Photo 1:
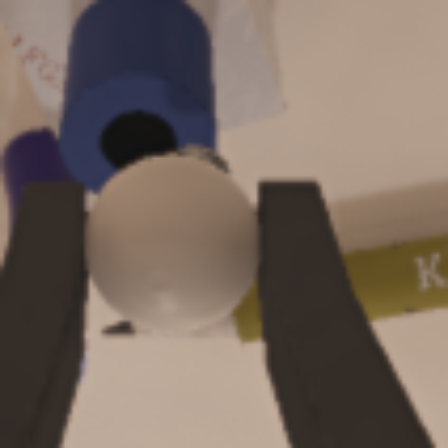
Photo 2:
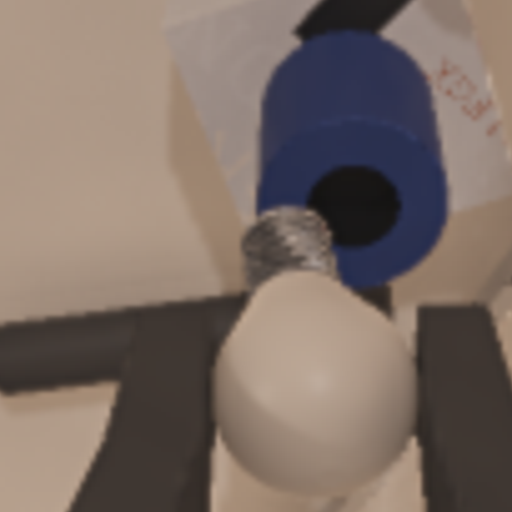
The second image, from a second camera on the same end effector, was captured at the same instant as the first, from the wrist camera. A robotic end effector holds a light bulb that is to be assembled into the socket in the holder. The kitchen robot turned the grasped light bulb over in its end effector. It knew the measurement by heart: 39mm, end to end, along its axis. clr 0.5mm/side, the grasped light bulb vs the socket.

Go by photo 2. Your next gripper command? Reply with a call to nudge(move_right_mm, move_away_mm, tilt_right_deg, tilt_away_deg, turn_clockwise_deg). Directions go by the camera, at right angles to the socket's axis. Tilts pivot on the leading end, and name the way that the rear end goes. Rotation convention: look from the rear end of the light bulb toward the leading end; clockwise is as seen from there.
nudge(9.3, 0.8, -8, -16, 0)
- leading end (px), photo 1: (195, 178)
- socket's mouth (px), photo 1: (138, 143)
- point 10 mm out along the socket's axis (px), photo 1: (137, 178)
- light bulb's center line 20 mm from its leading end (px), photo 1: (179, 225)
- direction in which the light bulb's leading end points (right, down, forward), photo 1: [0.13, -0.41, 0.90]
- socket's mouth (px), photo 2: (353, 207)
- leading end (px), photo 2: (284, 237)
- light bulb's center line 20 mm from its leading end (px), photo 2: (307, 351)
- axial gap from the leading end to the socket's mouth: 9.3 mm
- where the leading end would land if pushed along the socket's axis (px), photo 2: (284, 204)
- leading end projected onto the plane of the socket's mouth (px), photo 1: (194, 146)
